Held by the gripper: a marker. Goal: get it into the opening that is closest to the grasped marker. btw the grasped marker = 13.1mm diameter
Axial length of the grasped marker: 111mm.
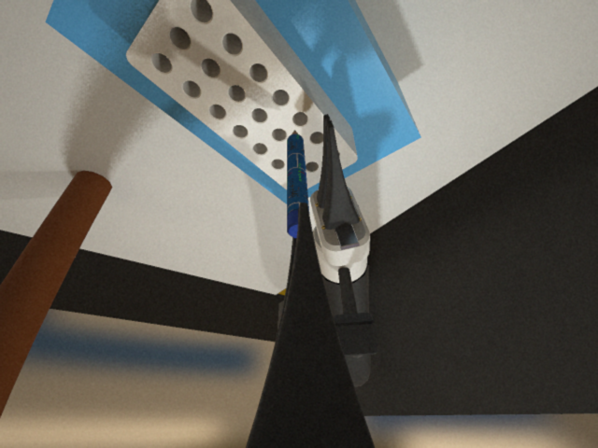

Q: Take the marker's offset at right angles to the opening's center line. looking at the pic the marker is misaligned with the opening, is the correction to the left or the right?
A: to the right
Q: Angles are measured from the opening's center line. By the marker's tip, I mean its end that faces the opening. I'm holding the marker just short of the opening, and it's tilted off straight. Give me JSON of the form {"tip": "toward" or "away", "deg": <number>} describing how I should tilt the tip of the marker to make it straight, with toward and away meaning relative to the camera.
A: {"tip": "toward", "deg": 7}
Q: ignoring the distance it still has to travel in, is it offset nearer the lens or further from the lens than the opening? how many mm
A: nearer the lens, 2.9 mm
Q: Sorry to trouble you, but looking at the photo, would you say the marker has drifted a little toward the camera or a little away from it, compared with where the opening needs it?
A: toward
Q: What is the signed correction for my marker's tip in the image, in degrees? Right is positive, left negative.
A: 2°
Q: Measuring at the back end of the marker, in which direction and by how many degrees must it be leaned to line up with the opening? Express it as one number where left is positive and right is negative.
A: +2°
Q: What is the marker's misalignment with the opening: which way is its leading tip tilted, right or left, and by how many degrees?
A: Left, 2 degrees
